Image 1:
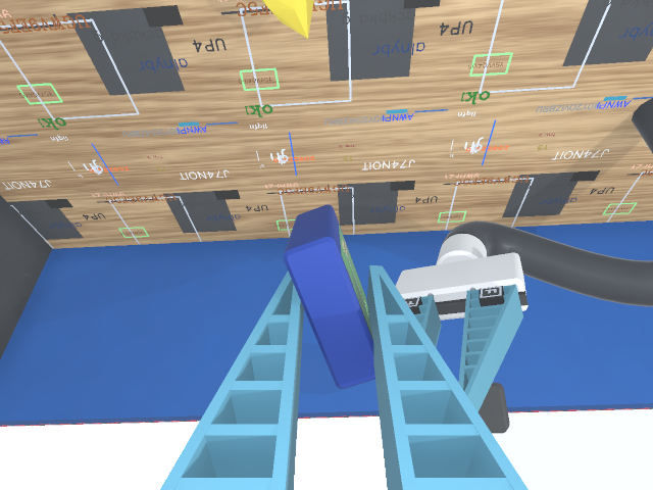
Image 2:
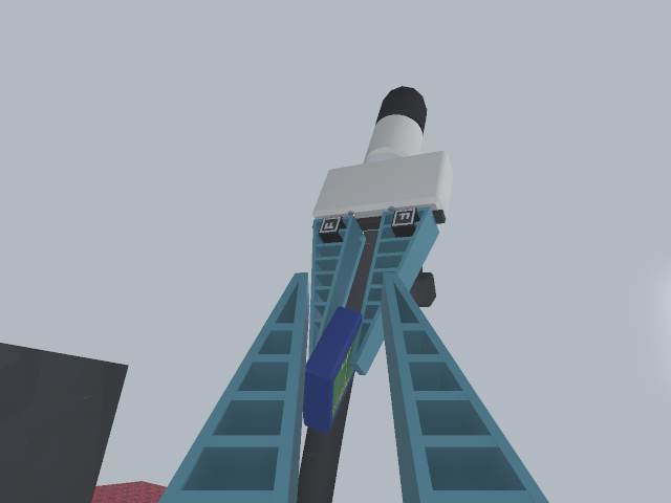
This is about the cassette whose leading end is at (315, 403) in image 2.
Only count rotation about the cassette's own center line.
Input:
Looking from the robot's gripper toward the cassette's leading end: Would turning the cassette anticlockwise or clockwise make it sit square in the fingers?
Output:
clockwise

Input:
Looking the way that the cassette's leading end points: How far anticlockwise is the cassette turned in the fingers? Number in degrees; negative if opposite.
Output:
20.3
